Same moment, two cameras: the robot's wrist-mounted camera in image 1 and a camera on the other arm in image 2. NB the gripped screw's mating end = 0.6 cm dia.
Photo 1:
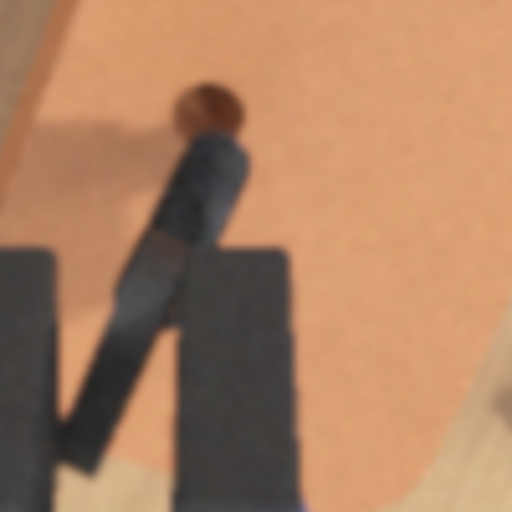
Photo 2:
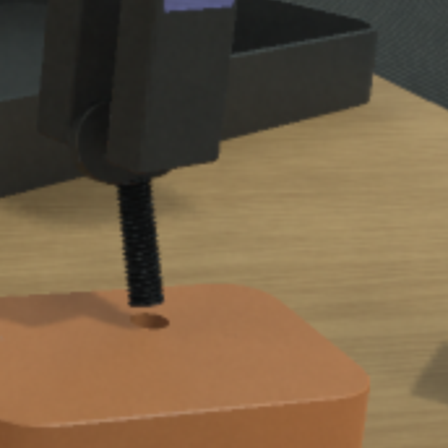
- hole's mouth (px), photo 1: (208, 116)
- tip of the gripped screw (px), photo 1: (218, 159)
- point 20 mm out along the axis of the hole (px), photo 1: (206, 253)
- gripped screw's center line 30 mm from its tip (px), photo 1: (105, 392)
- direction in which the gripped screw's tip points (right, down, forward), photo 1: [0.26, -0.36, 0.90]
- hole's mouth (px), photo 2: (149, 321)
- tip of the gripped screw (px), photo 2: (146, 303)
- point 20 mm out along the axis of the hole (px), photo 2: (162, 199)
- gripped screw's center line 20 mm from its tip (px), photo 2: (132, 175)
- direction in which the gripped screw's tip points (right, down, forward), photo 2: [0.11, 0.99, 0.04]
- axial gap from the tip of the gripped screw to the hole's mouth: 3.6 mm
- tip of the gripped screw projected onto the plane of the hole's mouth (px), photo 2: (144, 325)
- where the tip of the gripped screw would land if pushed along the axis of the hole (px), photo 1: (218, 136)
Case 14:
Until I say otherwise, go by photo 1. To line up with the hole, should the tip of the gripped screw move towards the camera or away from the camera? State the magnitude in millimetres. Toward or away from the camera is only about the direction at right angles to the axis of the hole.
towards, 2.0 mm
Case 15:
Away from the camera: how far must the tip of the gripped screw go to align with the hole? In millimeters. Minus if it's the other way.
-2.0
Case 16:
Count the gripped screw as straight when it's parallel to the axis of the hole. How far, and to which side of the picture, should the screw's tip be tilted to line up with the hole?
15° to the left
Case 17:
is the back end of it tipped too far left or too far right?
left
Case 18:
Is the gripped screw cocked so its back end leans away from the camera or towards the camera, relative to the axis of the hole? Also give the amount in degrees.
away, 2 degrees
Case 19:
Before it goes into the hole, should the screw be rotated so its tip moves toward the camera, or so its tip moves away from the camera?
It should be rotated so its tip moves away from the camera.
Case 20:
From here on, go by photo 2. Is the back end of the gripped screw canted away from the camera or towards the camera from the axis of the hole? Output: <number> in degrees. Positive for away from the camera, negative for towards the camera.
9
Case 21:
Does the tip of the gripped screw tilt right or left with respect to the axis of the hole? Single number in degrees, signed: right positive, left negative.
12
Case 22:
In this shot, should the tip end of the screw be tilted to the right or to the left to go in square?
It should be tilted to the left.
